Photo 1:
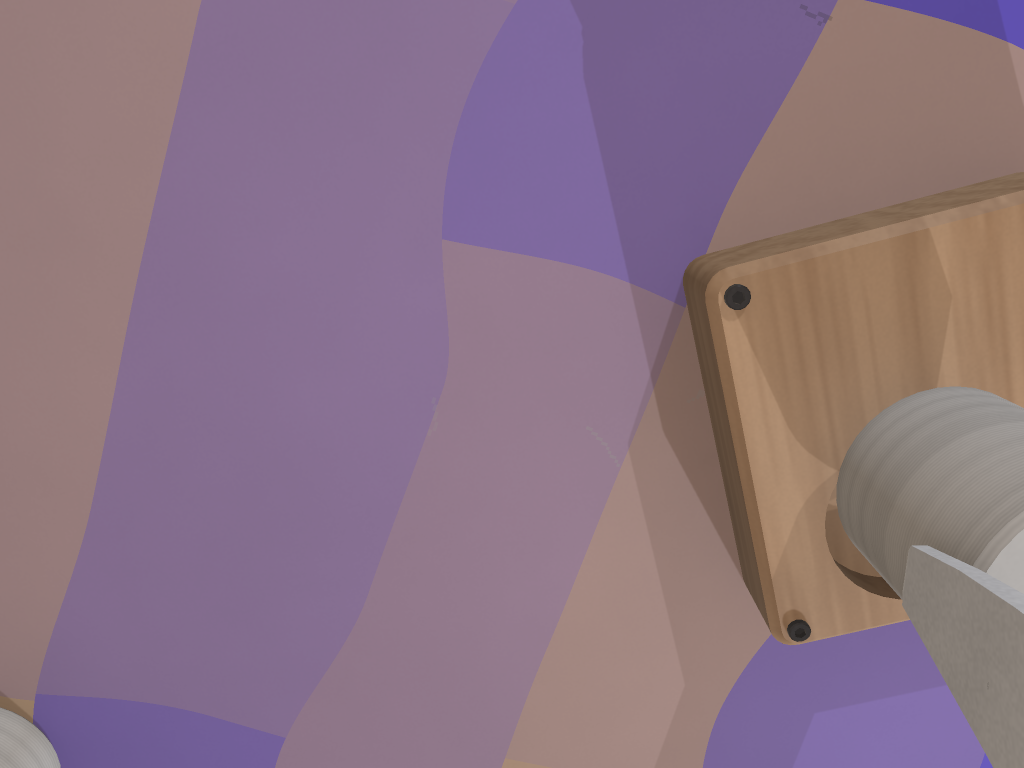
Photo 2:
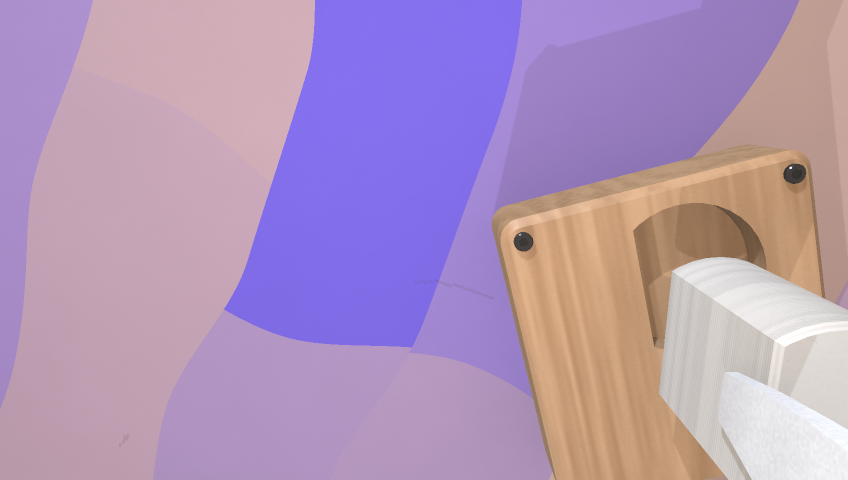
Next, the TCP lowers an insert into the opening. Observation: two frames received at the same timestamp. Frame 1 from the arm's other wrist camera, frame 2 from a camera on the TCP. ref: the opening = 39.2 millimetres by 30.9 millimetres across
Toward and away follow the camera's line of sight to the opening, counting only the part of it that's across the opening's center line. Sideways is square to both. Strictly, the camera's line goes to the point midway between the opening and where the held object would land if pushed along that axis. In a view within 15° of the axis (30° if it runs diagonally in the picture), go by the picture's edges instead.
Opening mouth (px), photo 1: [920, 516]
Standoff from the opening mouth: 0.0079 m
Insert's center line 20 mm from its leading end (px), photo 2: [753, 368]
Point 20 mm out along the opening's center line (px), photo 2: [727, 305]
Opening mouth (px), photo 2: [687, 279]
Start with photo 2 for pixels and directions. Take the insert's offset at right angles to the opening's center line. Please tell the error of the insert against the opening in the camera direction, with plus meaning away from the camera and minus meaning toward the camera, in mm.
+8.8 mm
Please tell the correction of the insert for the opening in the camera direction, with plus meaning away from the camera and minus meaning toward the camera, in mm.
-8.8 mm
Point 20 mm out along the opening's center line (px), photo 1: [977, 565]
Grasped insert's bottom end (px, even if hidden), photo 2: [708, 332]
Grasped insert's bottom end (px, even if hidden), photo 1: [935, 481]
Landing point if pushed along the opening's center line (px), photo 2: [694, 320]
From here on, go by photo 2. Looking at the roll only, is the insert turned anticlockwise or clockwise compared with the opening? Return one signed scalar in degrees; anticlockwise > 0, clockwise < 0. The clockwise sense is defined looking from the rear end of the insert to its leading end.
-15
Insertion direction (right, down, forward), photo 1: [0.00, -0.28, 0.96]
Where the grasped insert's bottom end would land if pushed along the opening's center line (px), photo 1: [914, 466]
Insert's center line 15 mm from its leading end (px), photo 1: [981, 516]
